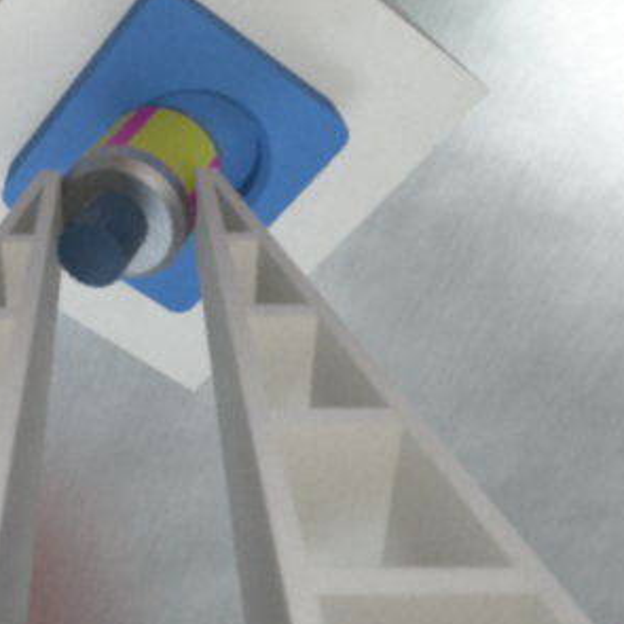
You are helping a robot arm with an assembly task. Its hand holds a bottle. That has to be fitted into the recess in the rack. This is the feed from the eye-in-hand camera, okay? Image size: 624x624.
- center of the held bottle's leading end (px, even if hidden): (166, 156)
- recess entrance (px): (190, 164)
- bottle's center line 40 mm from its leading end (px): (94, 250)
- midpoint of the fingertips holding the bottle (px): (128, 207)
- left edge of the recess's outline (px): (120, 174)
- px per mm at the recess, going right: 4.6
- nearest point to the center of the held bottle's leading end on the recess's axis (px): (193, 179)
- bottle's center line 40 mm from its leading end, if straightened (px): (178, 258)
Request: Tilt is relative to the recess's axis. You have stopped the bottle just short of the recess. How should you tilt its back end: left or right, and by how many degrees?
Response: Right, 20°
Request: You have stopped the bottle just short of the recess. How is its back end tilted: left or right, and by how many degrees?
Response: Left, 20°
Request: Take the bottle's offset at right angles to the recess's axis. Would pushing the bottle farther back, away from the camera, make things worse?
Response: No
